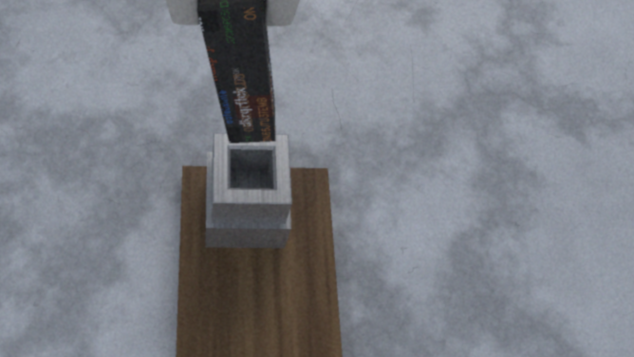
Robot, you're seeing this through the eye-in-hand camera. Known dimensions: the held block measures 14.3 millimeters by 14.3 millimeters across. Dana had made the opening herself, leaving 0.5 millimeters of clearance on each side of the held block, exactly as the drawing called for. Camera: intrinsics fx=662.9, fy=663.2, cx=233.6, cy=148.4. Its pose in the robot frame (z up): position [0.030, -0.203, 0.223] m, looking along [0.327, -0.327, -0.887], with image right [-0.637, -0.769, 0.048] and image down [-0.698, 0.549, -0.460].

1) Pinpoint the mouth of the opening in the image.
(251, 167)
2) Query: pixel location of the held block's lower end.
(252, 123)
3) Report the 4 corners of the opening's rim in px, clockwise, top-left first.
(230, 147), (272, 148), (274, 187), (230, 186)
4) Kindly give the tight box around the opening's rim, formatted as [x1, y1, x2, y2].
[230, 147, 274, 187]
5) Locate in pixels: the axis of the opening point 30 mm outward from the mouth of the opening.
(258, 125)
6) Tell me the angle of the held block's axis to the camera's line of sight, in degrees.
31
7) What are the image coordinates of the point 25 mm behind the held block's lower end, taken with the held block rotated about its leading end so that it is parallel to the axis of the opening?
(259, 79)
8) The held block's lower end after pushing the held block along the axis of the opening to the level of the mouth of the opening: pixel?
(246, 166)
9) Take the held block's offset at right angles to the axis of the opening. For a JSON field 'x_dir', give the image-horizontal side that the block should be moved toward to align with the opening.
right
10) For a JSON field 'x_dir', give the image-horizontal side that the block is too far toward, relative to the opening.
left
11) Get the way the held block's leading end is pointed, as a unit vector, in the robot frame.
[-0.11, -0.11, -0.99]
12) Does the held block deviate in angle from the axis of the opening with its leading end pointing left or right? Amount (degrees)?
9 degrees right
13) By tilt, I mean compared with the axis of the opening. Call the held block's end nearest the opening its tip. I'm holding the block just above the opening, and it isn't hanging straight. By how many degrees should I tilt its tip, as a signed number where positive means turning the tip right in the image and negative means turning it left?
-9°
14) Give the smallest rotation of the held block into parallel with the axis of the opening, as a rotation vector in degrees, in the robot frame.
[6, -6, 0]
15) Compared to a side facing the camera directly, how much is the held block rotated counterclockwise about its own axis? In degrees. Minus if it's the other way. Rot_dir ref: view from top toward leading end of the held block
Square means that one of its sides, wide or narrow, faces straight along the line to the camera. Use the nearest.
-8
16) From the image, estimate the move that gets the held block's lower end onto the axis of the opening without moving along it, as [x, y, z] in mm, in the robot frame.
[-1.5, -1.3, 0.0]
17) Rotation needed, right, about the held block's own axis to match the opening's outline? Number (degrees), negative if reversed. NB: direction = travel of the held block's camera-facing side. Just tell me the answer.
1
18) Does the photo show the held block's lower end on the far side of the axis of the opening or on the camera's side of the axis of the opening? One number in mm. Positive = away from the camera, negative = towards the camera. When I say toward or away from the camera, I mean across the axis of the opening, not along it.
0.0
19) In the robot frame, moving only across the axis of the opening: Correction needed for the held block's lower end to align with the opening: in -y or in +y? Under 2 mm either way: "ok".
ok
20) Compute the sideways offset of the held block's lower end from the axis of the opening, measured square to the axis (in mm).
1.9
